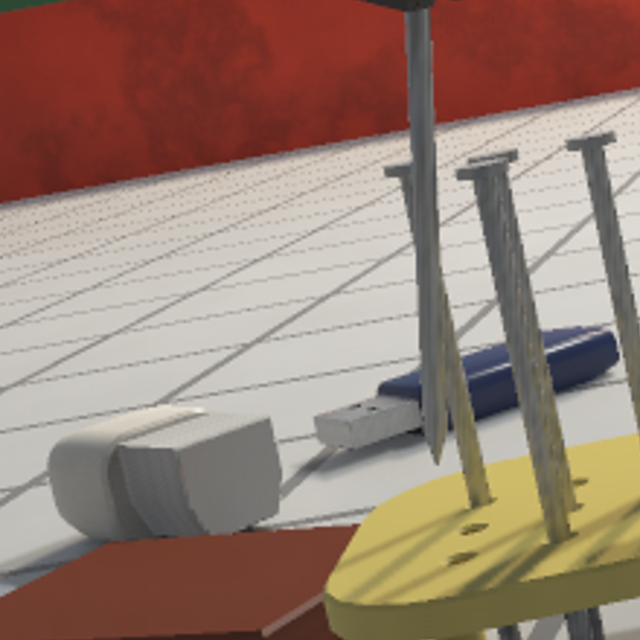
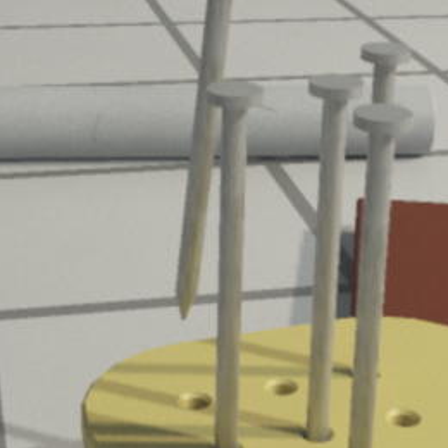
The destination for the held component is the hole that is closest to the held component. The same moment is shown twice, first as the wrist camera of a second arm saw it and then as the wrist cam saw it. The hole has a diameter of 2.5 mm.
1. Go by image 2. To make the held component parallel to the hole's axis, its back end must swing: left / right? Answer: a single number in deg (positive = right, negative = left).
-4.8

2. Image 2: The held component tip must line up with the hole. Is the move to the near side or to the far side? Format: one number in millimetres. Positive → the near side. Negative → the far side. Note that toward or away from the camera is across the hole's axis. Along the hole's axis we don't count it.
-0.5

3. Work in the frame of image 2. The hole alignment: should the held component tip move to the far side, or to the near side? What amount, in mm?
Far side, 0.5 mm

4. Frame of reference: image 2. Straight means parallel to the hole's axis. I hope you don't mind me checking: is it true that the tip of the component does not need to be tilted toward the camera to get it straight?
No

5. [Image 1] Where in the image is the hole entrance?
[459, 558]

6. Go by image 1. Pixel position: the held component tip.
[437, 465]

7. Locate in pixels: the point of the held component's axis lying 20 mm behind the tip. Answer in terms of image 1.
[426, 231]

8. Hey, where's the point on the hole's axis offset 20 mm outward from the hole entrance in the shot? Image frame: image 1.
[410, 335]

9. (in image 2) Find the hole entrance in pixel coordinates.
[195, 400]

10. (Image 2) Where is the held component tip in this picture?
[183, 319]

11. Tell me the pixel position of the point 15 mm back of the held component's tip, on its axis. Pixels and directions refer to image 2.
[199, 177]

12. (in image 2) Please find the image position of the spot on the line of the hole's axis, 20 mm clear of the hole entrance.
[198, 204]

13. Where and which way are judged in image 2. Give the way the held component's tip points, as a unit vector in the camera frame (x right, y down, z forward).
[-0.12, 0.87, 0.47]

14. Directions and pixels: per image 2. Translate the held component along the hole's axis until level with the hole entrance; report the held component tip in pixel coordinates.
[182, 403]

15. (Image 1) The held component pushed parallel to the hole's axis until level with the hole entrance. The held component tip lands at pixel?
[458, 563]

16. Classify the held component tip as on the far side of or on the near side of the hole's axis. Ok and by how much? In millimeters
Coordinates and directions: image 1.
Near side, 1.3 mm

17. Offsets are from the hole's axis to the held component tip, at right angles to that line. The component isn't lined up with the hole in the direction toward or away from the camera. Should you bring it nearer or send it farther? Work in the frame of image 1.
Farther
